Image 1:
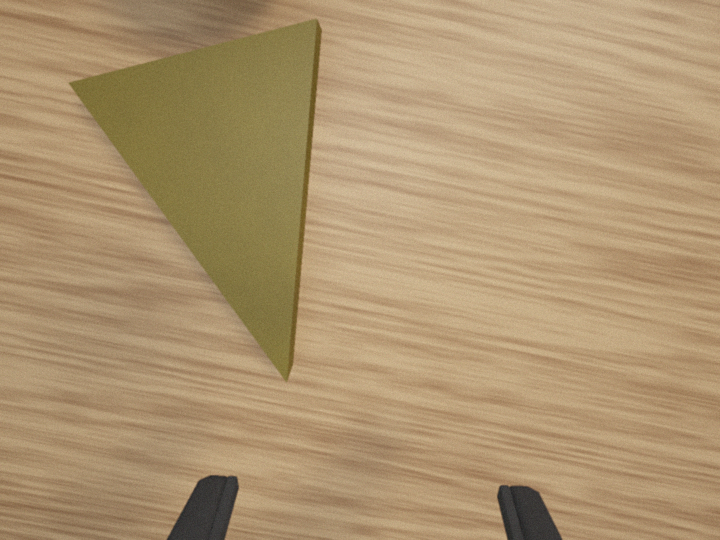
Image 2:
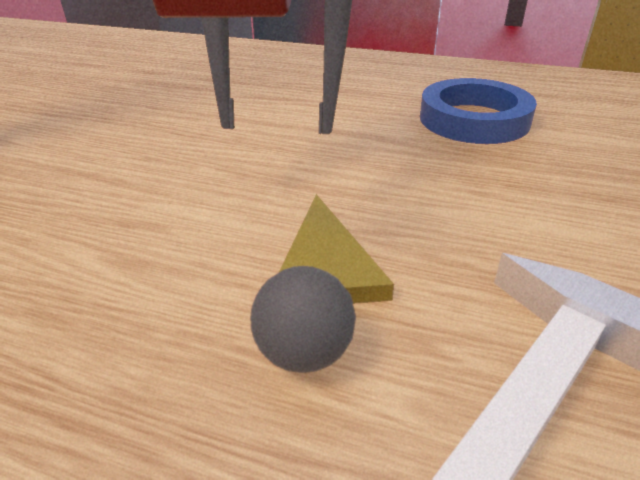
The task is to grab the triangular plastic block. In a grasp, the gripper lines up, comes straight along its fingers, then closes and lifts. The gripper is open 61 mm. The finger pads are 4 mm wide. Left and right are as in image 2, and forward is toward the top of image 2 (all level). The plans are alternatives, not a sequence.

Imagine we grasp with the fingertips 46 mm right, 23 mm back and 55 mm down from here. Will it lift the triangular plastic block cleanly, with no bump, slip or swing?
Yes

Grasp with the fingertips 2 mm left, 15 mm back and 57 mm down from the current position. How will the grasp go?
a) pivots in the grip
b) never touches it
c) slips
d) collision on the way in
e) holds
d

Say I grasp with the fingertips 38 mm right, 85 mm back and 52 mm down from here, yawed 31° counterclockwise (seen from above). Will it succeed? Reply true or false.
false

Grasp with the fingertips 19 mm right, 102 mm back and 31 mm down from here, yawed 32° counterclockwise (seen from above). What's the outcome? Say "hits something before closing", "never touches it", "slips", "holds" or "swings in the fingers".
never touches it

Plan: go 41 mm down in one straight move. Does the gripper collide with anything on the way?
No

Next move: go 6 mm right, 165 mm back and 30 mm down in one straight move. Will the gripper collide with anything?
Yes

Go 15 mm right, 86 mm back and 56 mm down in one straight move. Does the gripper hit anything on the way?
Yes
